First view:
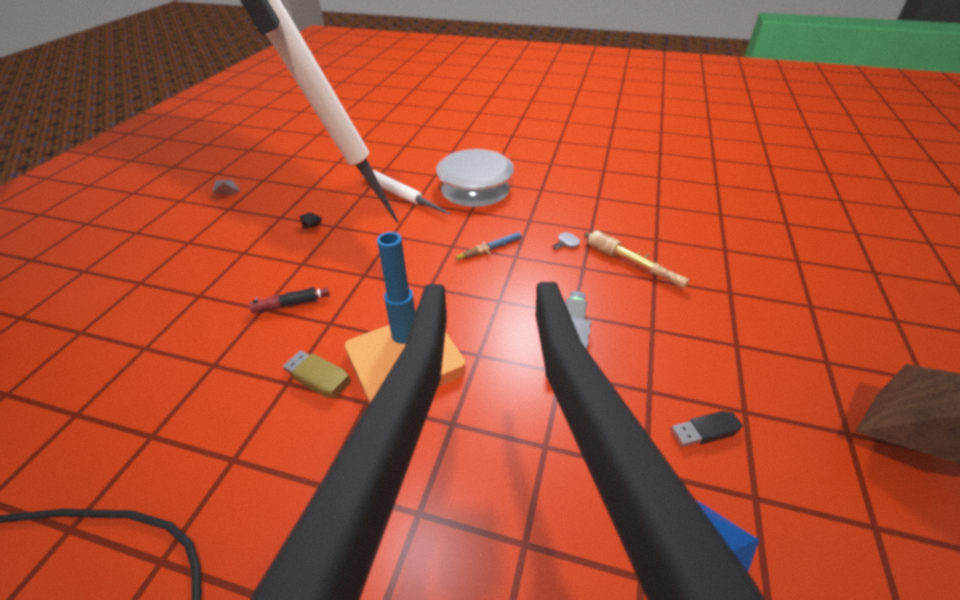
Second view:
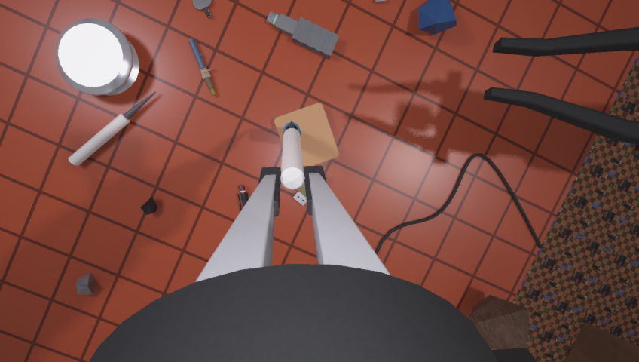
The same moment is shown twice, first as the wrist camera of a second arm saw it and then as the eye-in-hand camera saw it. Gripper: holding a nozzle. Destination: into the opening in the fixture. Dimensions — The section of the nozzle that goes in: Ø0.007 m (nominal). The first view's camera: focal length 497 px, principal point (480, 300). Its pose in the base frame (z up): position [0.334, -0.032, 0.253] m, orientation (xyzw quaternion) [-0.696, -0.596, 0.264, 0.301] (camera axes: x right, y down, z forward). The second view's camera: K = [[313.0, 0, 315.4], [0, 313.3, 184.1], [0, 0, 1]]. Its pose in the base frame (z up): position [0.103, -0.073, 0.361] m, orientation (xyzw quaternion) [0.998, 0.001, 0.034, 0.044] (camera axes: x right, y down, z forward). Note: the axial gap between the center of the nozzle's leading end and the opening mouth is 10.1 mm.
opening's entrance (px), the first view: (389, 238)
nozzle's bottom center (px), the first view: (397, 222)
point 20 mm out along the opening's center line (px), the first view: (384, 208)
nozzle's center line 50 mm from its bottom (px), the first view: (350, 144)
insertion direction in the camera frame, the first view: [0.01, 0.73, 0.68]
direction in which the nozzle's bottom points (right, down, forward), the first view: [0.34, 0.64, 0.68]
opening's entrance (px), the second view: (291, 130)
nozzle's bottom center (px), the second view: (291, 121)
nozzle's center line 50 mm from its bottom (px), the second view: (291, 139)
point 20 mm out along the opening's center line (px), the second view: (291, 128)
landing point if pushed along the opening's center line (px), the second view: (291, 123)
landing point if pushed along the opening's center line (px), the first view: (400, 237)
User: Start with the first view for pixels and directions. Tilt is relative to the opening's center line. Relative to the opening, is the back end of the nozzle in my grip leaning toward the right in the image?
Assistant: No
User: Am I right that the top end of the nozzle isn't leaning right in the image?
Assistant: Yes
